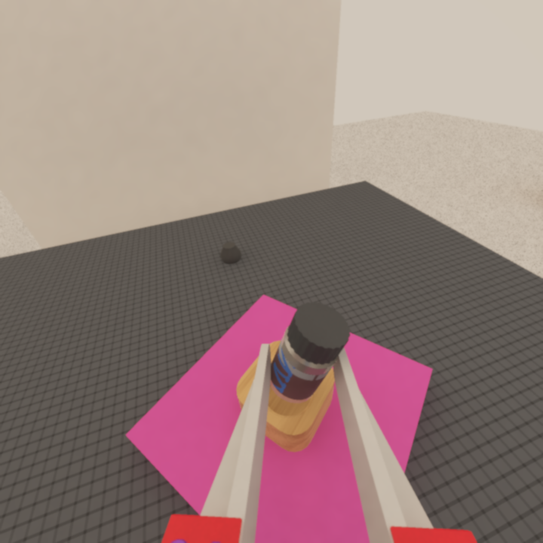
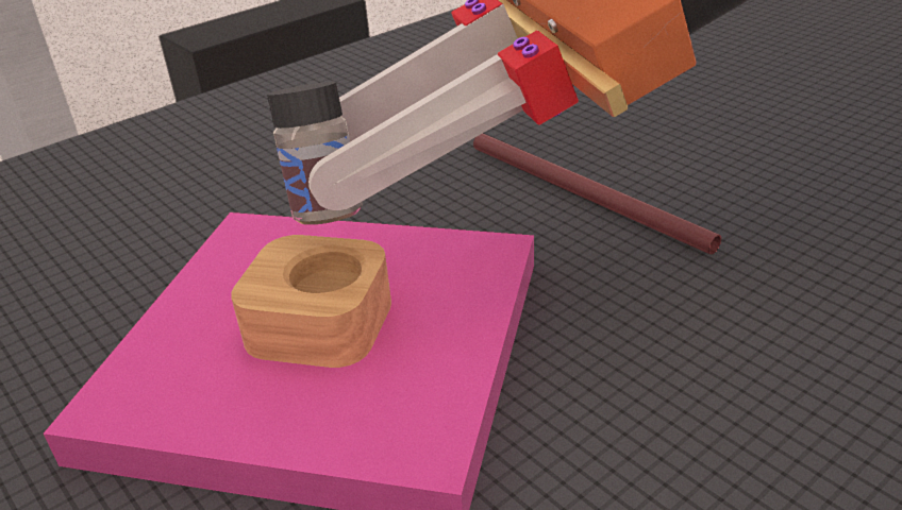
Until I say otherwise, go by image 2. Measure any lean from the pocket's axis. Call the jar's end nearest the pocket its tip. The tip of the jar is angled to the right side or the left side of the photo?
It is angled to the right side.
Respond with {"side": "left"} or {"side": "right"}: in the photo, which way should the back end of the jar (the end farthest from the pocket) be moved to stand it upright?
{"side": "right"}
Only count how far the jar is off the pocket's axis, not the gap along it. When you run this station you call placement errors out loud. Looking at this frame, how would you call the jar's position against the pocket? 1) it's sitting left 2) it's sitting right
2
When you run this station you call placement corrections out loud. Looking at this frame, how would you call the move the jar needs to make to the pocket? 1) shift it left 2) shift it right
1
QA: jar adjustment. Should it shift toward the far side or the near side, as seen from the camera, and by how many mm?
Near side, 3 mm
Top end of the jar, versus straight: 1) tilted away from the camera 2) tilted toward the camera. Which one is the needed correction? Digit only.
2
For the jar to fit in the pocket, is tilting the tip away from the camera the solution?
Yes
